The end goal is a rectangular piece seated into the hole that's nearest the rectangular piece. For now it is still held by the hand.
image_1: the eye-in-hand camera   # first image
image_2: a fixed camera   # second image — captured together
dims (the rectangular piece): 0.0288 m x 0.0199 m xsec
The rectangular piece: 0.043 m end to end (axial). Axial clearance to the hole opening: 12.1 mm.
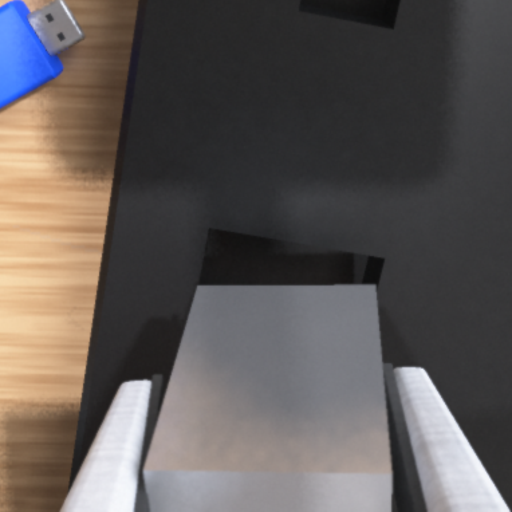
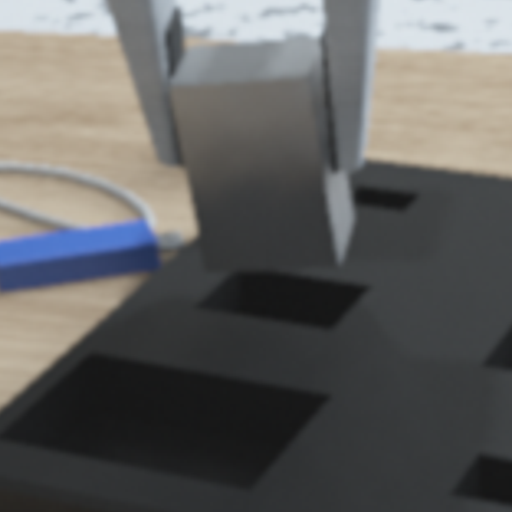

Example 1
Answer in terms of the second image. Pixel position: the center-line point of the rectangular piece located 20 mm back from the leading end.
(264, 161)

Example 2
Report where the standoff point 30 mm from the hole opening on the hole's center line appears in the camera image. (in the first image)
(293, 389)

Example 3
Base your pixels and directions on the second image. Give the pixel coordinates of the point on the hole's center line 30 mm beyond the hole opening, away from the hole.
(276, 164)

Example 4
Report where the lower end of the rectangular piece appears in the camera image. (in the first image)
(288, 337)

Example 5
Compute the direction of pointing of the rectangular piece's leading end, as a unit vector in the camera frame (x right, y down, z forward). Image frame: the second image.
[0.18, 0.94, 0.29]

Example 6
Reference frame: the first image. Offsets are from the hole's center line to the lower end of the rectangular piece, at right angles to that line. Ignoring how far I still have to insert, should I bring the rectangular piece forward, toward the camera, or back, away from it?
I should bring it forward.

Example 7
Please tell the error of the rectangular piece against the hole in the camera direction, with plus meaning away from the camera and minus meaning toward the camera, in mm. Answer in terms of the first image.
+1.0 mm

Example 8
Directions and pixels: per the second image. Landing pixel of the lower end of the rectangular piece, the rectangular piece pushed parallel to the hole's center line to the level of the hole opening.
(282, 298)

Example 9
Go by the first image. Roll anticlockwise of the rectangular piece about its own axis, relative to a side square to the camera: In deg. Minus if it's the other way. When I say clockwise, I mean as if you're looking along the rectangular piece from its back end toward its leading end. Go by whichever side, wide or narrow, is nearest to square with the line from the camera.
6.6

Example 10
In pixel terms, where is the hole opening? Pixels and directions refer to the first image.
(285, 301)

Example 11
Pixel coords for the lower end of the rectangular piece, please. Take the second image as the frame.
(280, 245)

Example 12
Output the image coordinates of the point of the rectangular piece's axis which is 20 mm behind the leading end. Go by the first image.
(281, 414)

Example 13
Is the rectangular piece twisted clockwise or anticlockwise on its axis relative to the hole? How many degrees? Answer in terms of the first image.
13.5° anticlockwise

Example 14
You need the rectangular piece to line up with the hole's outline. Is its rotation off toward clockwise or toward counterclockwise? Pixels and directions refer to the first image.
It's off toward counterclockwise.

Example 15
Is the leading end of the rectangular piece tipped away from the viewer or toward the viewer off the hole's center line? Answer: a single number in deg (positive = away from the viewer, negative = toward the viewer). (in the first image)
-5.4

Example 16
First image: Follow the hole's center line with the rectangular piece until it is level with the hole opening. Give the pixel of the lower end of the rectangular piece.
(285, 306)

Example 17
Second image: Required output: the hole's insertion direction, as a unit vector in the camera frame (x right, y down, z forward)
[0.06, 0.97, 0.22]

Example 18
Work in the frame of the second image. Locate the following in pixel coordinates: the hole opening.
(283, 296)

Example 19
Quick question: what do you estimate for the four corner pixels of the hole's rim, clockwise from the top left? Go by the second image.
(193, 307), (238, 265), (372, 285), (331, 330)

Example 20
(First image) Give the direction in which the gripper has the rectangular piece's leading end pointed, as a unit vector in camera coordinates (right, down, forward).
[0.07, -0.40, 0.91]

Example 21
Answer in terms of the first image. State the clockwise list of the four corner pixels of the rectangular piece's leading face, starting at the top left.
(197, 285), (375, 284), (375, 387), (206, 386)
